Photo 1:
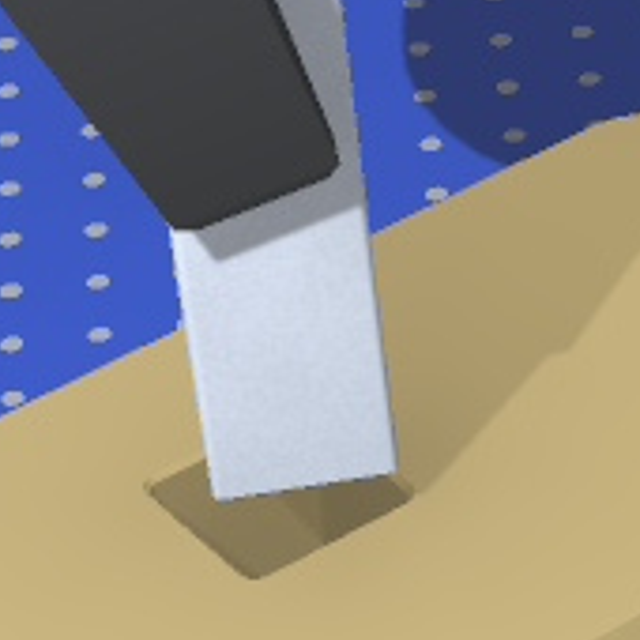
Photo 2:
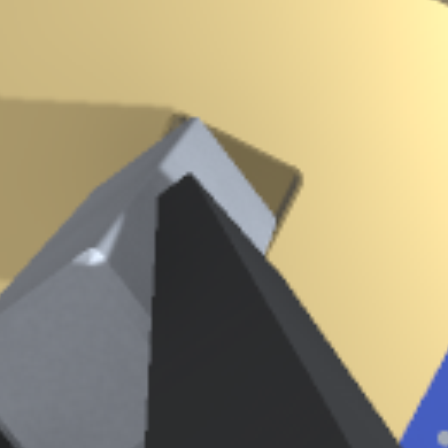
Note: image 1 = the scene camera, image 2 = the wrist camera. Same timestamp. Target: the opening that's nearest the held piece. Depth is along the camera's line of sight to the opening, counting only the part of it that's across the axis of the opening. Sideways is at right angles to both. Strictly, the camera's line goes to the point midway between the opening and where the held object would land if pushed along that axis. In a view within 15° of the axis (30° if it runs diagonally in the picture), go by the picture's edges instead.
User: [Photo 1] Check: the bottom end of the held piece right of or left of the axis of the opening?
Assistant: right

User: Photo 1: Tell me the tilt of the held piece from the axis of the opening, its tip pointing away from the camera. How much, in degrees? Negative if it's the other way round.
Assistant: 0

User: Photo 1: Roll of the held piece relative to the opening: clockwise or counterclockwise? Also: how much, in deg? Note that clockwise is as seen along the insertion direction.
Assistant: 27° clockwise

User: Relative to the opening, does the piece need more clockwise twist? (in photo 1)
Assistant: No.

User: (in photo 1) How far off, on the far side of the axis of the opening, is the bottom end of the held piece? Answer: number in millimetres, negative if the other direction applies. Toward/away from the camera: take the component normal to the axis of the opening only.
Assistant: 1.4

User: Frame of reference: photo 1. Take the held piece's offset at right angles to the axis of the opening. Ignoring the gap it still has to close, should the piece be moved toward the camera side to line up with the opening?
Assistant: Yes

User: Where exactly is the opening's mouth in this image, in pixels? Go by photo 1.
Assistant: (279, 488)

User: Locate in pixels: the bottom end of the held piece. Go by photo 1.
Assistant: (297, 437)

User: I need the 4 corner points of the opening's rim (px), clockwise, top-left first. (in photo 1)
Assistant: (144, 483), (304, 402), (413, 494), (252, 578)

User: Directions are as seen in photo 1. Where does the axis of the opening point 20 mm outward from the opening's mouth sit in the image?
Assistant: (254, 324)

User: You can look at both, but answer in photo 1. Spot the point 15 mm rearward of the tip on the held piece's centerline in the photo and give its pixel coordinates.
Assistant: (279, 314)

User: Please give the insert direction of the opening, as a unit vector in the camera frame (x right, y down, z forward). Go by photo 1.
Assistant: [0.00, 0.76, 0.65]

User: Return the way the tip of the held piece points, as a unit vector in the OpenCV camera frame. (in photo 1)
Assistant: [0.00, 0.76, 0.65]

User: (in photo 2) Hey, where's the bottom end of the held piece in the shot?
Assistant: (185, 205)

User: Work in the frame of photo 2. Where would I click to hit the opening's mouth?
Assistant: (209, 205)

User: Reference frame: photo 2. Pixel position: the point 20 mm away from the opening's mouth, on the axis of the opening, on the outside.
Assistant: (188, 243)

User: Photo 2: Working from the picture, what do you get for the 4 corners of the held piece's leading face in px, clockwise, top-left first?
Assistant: (101, 192), (195, 122), (269, 218), (174, 286)

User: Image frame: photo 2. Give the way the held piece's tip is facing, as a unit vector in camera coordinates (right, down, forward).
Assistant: [0.13, -0.17, 0.98]

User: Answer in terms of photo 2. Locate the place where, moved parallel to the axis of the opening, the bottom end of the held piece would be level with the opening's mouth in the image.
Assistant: (190, 197)

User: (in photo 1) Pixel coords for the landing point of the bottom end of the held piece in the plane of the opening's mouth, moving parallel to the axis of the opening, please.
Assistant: (302, 476)
